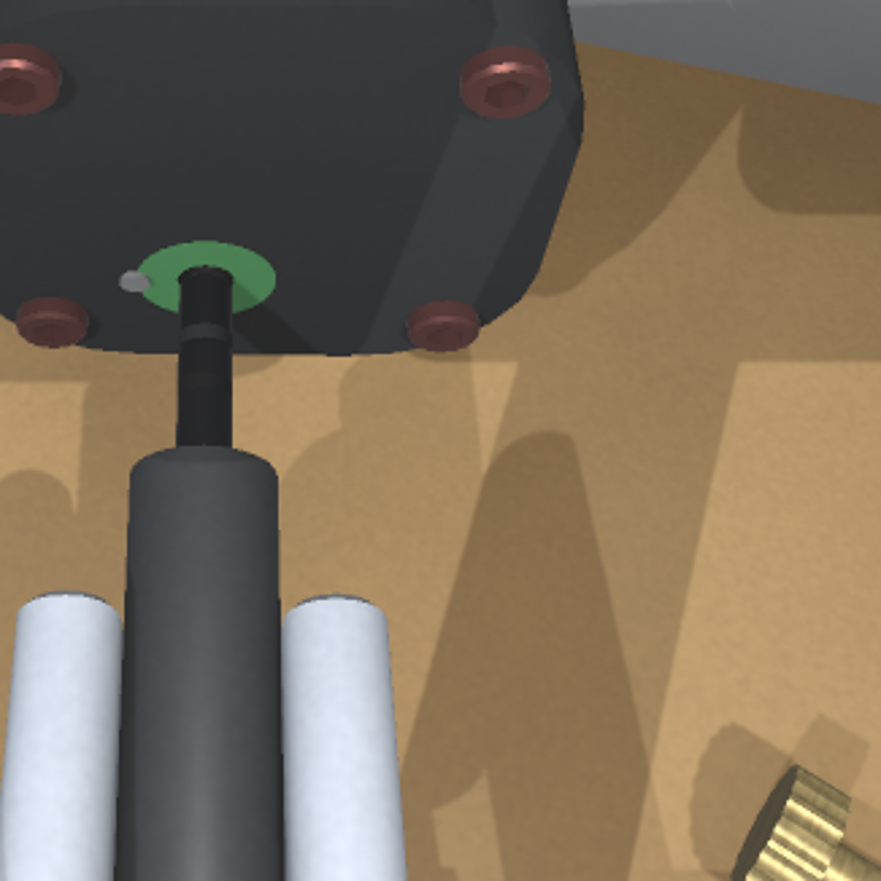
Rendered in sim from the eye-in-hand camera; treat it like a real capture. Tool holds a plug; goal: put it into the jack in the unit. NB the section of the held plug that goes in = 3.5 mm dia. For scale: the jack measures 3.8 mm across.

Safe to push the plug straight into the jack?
Yes. It's lined up and straight, so push it straight in.
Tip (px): x=205, y=281
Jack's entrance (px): x=205, y=279
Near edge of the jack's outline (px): x=206, y=264
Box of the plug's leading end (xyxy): [187, 271, 224, 290]
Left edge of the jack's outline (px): x=177, y=279
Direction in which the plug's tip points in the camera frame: [0.02, -0.81, 0.59]
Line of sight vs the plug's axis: 59 degrees

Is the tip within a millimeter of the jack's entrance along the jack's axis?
Yes
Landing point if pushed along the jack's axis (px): x=205, y=279
